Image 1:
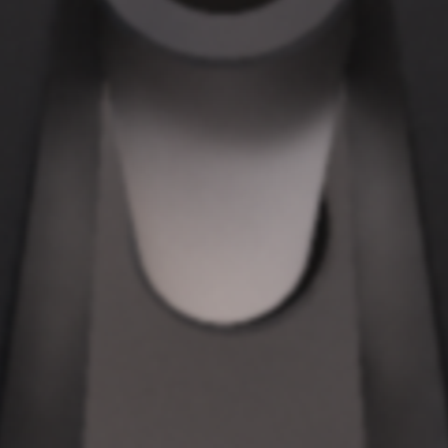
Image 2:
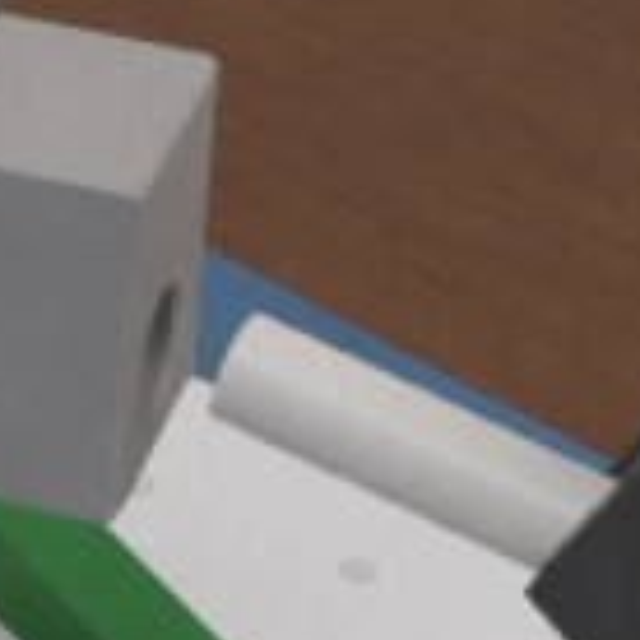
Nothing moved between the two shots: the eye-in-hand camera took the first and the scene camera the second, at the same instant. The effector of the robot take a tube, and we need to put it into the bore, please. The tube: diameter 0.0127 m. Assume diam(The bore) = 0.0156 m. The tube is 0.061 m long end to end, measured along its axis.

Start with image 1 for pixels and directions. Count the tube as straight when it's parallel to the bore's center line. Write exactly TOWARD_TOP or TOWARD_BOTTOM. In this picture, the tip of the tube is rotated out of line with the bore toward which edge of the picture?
TOWARD_BOTTOM

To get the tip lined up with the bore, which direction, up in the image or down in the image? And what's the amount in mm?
1.2 mm up

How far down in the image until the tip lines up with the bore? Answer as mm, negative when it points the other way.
-1.2

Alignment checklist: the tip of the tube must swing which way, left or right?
right
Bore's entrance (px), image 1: (231, 225)
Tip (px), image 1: (224, 236)
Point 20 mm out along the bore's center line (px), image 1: (192, 211)
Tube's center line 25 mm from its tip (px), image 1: (224, 147)
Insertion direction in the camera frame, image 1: [0.14, 0.23, 0.96]
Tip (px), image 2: (235, 365)
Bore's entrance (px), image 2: (159, 355)
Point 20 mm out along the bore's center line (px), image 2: (330, 392)
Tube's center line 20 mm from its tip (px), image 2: (395, 441)
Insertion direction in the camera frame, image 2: [-0.96, -0.17, 0.24]
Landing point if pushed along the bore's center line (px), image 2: (158, 348)
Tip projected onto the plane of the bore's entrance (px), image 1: (239, 241)

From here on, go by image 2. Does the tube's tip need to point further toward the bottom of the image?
Yes

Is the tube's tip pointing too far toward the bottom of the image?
No
